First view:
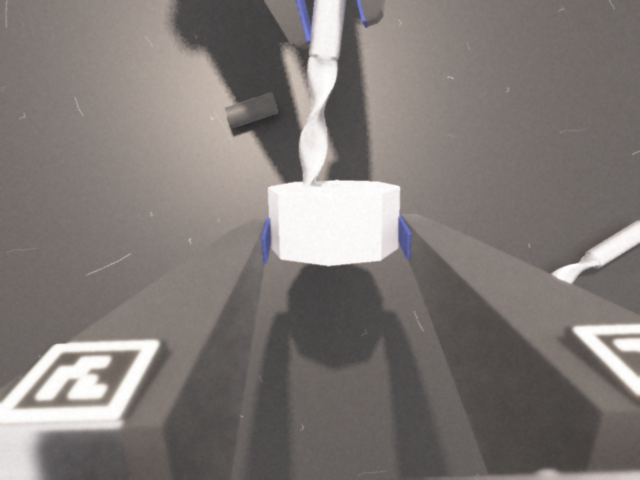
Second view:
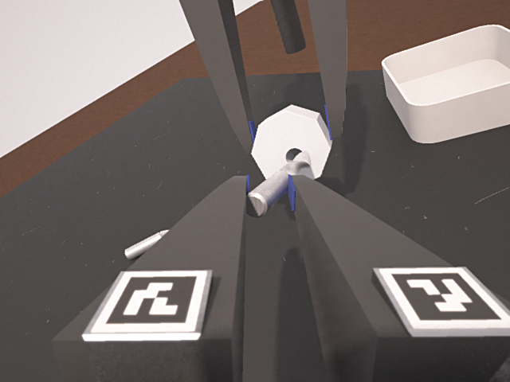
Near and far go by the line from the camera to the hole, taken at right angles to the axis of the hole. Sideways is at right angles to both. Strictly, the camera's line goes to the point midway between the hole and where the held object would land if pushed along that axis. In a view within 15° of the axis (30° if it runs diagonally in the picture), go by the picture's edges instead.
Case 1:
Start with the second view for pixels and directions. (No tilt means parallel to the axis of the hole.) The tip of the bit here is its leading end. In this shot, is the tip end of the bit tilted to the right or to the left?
It's tilted to the right.
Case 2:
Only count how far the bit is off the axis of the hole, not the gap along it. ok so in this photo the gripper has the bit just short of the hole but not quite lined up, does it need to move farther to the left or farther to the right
farther to the left
